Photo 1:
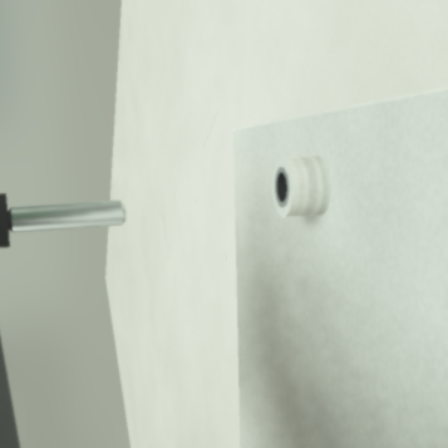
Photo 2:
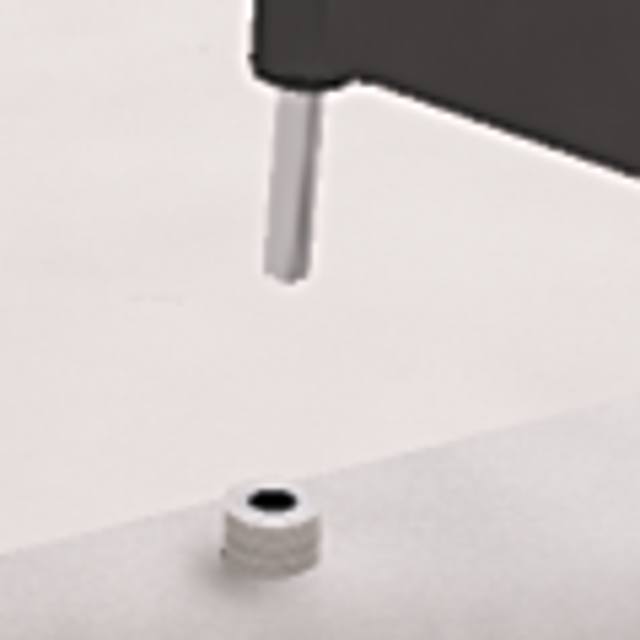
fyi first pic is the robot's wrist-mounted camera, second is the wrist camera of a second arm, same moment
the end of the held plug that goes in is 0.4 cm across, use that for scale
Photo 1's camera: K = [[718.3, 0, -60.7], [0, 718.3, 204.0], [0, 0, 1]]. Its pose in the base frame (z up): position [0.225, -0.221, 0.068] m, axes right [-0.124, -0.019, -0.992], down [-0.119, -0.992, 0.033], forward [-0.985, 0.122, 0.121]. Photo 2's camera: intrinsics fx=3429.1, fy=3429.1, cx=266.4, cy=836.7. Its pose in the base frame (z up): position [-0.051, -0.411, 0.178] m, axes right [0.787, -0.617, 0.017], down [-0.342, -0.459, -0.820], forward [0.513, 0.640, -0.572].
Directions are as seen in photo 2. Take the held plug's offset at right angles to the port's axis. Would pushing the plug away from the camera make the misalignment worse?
No
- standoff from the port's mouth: 23.0 mm
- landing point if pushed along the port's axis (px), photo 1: [280, 207]

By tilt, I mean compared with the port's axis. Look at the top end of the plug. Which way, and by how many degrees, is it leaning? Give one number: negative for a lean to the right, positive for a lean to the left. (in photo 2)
-3°

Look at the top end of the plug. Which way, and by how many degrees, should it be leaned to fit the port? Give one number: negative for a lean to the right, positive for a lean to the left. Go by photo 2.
+3°
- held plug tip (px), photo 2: [285, 277]
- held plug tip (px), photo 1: [124, 212]
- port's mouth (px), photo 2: [273, 501]
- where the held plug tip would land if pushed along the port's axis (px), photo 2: [280, 519]
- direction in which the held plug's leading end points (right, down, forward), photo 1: [0.99, -0.07, -0.08]
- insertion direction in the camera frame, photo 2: [-0.02, 0.82, 0.57]
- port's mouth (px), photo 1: [282, 187]
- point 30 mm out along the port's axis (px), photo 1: [78, 194]
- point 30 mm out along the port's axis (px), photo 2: [279, 182]

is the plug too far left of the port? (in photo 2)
no

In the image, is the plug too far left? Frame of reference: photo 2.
No
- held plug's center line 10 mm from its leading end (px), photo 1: [59, 216]

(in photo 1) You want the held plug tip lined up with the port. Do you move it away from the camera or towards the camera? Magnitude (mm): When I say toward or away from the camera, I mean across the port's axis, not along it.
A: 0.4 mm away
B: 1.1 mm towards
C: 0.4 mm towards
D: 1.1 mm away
B

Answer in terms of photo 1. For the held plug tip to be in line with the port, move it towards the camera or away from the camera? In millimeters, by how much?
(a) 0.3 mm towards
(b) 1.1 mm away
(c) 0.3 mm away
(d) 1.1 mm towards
d
